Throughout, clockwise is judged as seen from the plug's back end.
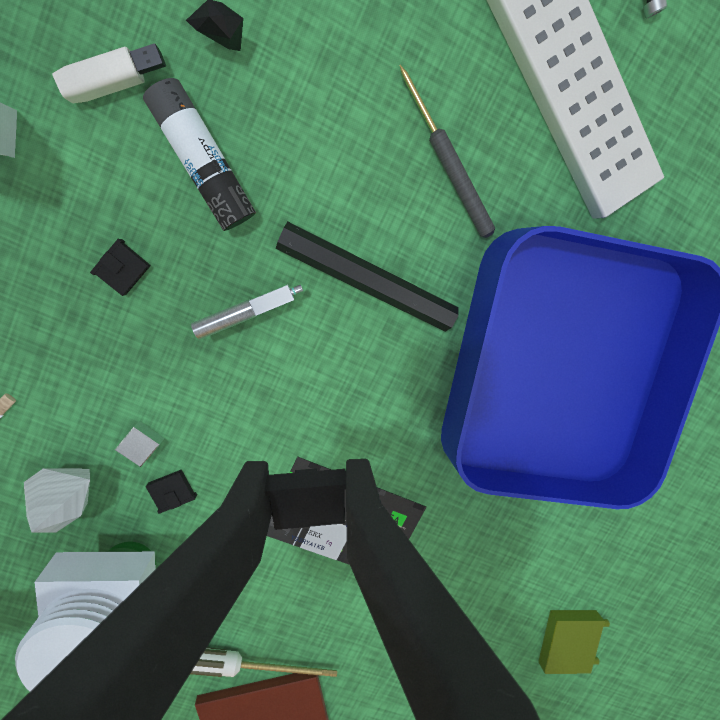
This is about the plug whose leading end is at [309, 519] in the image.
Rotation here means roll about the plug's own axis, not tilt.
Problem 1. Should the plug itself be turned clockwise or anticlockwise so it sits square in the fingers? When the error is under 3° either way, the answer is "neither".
clockwise
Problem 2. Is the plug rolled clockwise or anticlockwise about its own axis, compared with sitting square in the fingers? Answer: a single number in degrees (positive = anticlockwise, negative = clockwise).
4
